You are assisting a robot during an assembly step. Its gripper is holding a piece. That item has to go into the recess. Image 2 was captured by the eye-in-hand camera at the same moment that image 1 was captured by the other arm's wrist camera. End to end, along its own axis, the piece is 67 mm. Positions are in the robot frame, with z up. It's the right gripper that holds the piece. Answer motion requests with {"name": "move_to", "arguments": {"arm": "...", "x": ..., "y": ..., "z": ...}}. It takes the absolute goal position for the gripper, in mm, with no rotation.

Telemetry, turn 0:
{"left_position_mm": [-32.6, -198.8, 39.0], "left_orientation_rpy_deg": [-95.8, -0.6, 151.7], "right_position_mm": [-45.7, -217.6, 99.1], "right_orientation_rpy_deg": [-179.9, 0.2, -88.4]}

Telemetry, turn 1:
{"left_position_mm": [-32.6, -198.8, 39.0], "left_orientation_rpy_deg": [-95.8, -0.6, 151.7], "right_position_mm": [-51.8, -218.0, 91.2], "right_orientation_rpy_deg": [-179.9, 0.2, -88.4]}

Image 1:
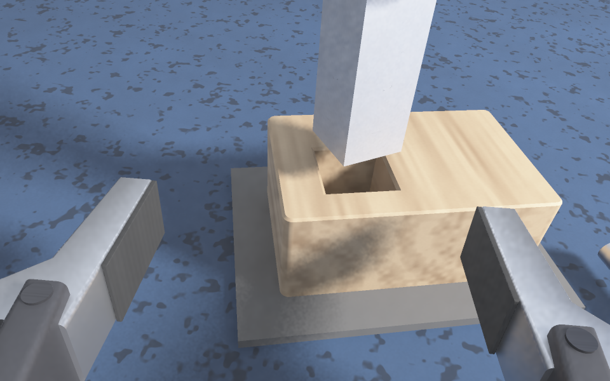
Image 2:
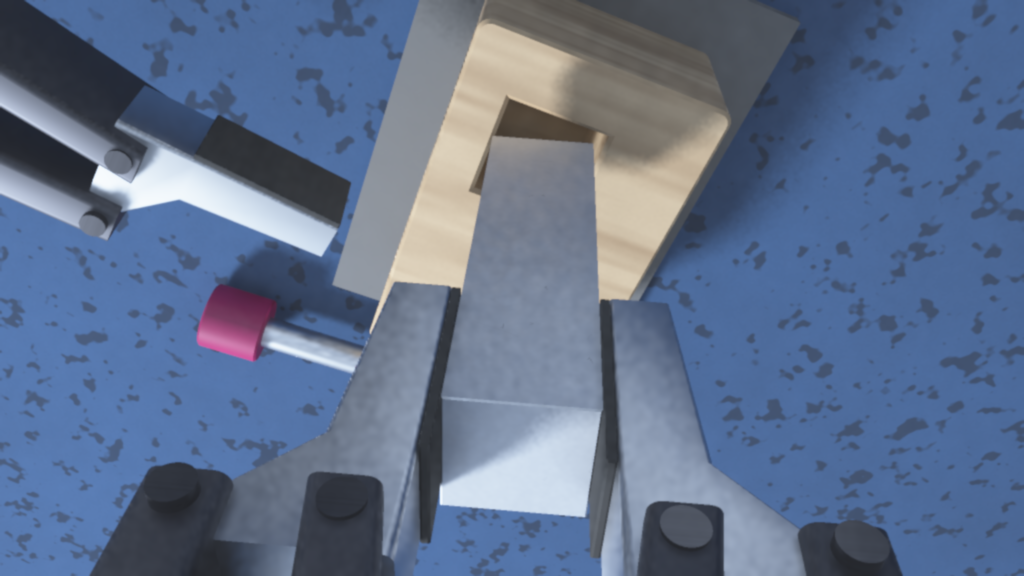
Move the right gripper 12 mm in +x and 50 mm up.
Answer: {"name": "move_to", "arguments": {"arm": "right", "x": -39.8, "y": -218.0, "z": 141.2}}
